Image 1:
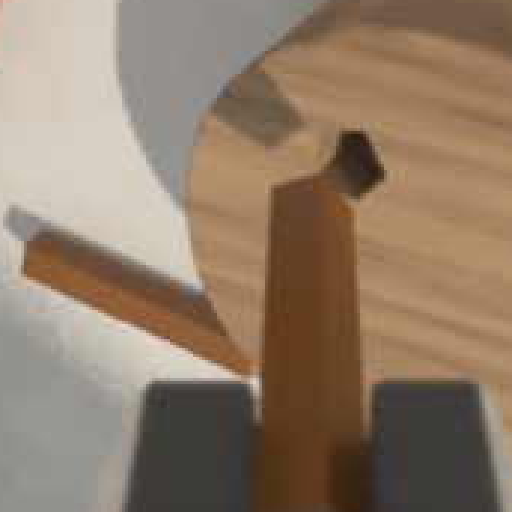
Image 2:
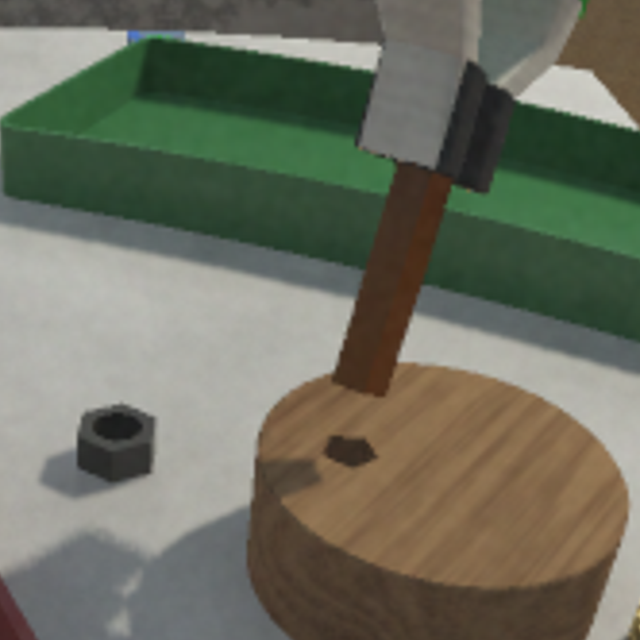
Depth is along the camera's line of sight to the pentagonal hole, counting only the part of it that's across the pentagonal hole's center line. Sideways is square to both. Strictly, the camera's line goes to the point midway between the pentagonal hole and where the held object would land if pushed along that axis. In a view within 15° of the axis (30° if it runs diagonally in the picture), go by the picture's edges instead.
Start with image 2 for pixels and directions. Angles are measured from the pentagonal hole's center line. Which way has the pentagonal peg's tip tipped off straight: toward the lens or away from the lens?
Toward the lens, by 23°.
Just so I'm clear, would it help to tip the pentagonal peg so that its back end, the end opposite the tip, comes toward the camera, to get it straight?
Yes
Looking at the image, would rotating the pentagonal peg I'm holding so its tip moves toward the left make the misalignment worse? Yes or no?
Yes
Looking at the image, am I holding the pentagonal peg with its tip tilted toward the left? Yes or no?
Yes
